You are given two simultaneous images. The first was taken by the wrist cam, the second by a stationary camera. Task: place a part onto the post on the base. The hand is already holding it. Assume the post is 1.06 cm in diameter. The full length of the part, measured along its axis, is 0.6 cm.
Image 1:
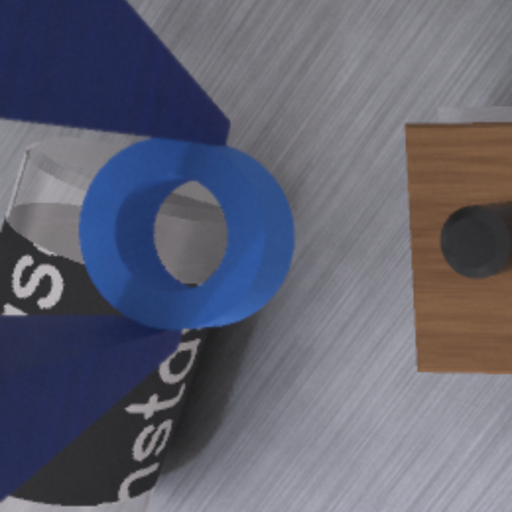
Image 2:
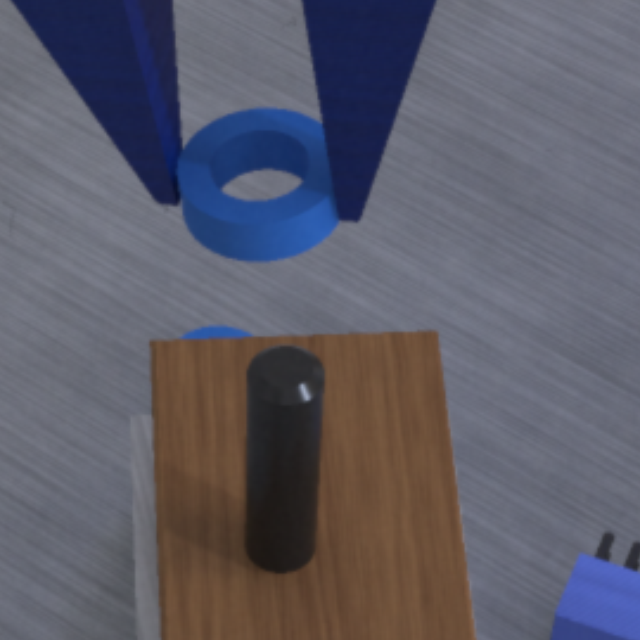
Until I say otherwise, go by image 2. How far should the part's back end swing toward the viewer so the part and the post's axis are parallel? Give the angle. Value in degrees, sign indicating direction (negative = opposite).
2

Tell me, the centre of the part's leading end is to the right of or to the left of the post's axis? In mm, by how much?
3.3 mm left

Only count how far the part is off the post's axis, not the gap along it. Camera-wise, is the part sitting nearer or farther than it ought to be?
nearer

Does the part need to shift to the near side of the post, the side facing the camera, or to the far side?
far

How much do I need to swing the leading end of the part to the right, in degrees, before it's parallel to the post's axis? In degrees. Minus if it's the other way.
-5

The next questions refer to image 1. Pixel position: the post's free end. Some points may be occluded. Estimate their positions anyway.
(471, 243)

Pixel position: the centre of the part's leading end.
(207, 234)

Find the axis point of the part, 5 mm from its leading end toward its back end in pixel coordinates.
(179, 233)

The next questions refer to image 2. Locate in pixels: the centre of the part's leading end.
(264, 204)

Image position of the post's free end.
(286, 366)

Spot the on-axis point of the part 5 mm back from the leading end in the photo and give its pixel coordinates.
(260, 174)

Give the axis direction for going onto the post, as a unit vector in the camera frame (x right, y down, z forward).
[0.00, 0.59, 0.81]

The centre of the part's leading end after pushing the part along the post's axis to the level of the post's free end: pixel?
(259, 434)

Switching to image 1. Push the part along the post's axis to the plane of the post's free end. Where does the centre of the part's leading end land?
(393, 213)
